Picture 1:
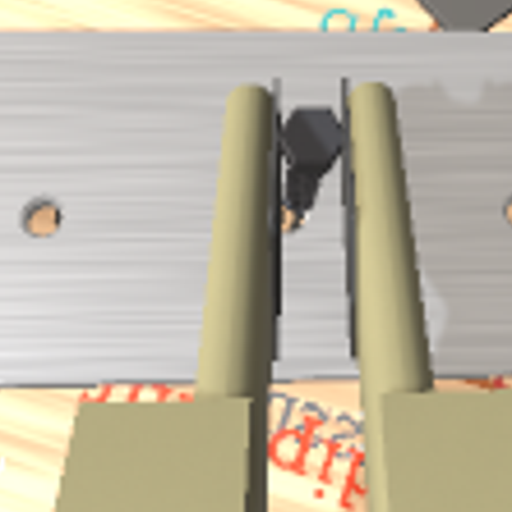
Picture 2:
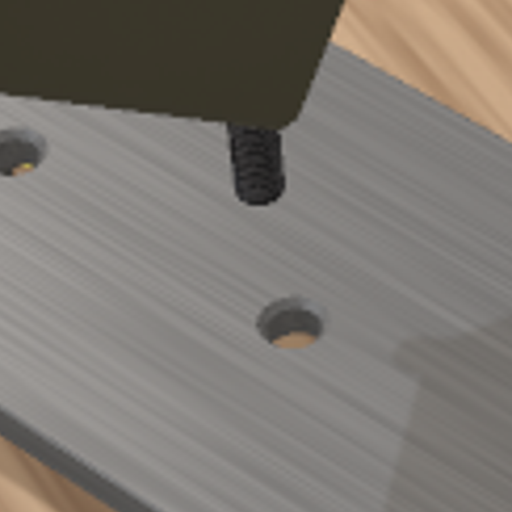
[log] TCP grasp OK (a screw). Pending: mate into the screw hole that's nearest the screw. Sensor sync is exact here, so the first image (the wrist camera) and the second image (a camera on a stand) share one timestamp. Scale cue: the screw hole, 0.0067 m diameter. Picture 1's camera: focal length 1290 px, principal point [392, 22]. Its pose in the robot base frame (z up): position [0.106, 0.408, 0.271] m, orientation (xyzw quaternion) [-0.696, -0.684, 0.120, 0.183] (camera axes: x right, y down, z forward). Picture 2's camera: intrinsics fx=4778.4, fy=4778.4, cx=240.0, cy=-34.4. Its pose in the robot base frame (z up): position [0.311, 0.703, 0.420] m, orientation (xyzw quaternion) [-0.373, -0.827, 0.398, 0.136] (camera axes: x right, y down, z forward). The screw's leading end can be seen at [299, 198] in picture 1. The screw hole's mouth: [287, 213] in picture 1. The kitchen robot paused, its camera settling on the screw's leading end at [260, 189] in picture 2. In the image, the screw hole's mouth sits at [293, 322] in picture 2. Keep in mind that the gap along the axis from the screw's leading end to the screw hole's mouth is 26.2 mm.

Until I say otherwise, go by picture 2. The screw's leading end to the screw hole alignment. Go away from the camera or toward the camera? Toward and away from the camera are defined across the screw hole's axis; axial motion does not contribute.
away

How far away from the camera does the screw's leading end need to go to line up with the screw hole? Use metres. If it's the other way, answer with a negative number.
+0.005

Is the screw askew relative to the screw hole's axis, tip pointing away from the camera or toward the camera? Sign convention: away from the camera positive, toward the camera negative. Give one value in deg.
+3

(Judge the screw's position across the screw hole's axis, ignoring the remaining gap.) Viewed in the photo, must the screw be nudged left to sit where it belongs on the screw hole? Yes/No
No

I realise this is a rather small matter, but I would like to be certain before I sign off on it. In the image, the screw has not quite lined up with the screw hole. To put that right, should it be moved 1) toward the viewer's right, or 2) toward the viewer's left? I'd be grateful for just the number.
1
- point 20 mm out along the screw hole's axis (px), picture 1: [288, 183]
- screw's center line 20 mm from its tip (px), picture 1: [305, 168]
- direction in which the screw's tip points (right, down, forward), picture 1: [-0.12, 0.37, 0.92]
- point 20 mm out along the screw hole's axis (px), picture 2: [282, 198]
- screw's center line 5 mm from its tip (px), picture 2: [256, 158]
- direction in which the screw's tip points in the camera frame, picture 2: [0.08, 0.72, 0.69]
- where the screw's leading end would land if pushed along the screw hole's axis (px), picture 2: [275, 352]
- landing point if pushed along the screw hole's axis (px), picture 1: [296, 238]

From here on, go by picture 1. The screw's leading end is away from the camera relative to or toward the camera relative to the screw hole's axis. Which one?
toward
